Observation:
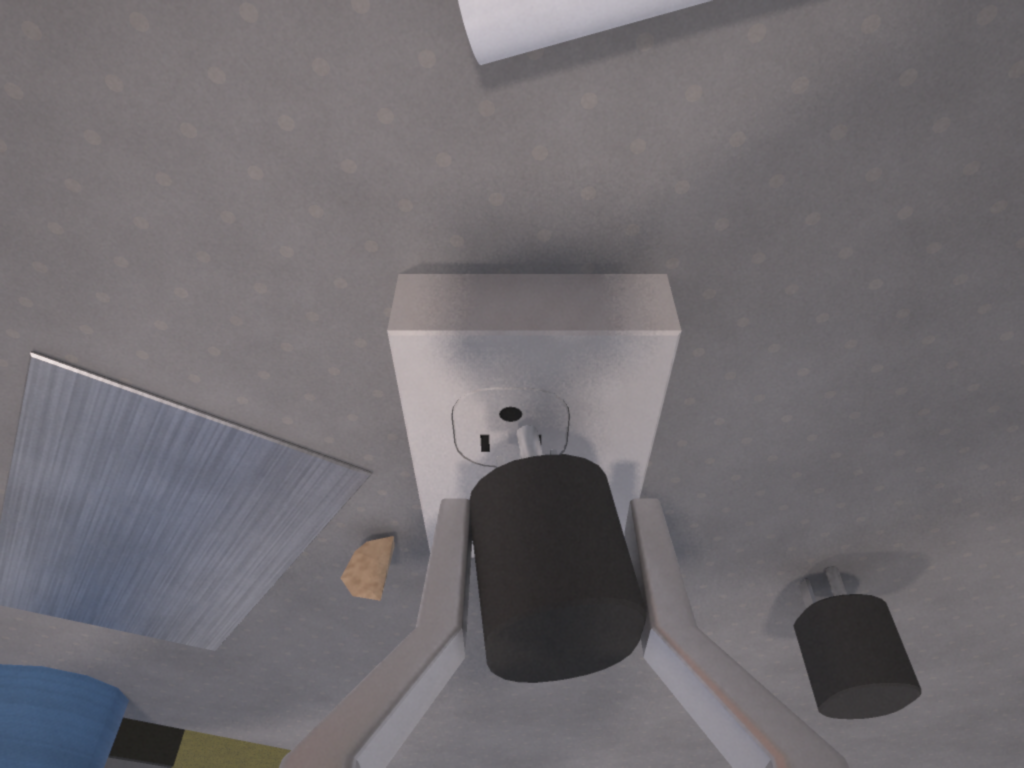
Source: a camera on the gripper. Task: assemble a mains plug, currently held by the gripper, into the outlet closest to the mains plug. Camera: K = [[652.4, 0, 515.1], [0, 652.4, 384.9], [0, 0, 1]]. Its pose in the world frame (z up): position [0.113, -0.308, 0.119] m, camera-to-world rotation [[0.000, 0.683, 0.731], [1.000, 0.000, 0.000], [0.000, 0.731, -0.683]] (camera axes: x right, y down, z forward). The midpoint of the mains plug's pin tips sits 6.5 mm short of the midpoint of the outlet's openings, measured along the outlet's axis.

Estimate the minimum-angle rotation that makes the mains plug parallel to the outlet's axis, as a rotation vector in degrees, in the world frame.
[8, 0, 0]
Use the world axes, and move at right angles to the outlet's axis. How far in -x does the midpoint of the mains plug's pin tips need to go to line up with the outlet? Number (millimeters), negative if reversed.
-2.1
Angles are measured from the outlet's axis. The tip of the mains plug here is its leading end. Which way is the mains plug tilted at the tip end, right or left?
Left
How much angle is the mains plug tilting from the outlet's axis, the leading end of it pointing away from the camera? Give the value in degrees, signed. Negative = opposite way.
0
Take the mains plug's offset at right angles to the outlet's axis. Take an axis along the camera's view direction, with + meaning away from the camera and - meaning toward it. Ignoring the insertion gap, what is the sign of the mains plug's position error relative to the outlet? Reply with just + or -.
-
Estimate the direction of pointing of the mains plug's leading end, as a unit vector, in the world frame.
[0.00, -0.15, -0.99]
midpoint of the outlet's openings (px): [510, 430]
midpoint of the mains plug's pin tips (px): [526, 446]
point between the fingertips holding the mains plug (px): [549, 518]
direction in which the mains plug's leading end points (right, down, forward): [-0.15, -0.72, 0.67]
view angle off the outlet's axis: 51°
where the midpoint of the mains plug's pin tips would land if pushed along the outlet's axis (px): [526, 424]
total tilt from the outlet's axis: 8°
